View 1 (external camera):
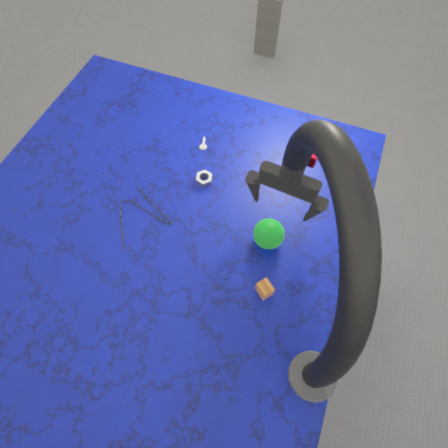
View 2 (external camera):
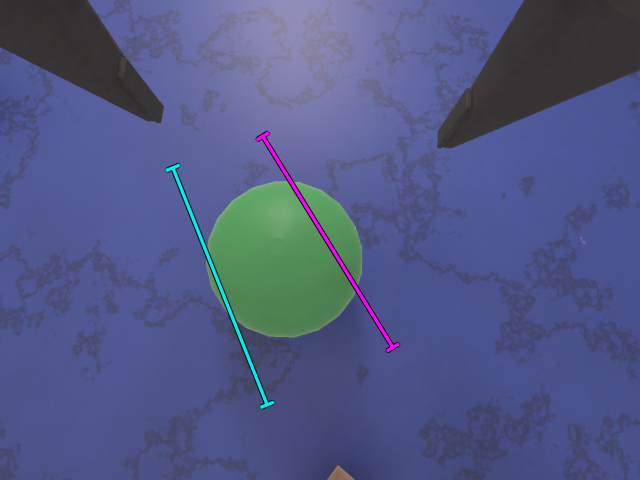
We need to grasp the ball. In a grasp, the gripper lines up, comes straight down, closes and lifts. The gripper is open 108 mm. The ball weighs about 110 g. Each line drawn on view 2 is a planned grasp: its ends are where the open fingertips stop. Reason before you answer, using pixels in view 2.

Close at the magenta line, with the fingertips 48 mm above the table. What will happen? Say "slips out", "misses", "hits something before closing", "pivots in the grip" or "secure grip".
Open fingertips: (262, 136) and (392, 347)
Way in: clear.
The fingers overlap it by 18 mm from their tips.
They meet a corner or a slope.
That's too steep for friction to hold.
Answer: slips out
